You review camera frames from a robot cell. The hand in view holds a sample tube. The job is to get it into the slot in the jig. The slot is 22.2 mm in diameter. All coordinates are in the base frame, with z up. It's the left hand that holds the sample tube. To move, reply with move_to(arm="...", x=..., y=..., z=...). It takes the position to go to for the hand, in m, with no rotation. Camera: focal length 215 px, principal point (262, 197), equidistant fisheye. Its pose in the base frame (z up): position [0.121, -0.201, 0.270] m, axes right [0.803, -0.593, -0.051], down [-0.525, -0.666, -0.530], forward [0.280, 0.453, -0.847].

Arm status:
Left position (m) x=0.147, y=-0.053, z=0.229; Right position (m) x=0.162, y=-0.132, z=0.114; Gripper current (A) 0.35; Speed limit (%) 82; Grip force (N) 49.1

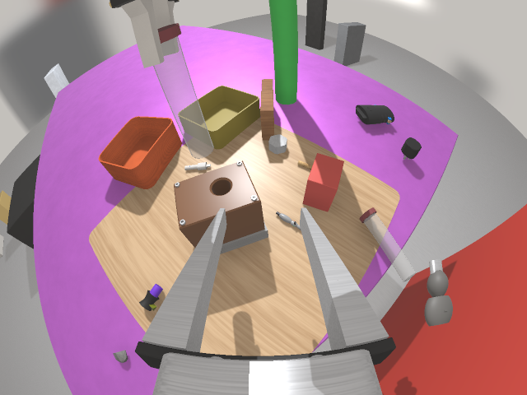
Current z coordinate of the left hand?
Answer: 0.229 m

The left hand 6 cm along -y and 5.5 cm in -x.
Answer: move_to(arm="left", x=0.092, y=-0.113, z=0.229)
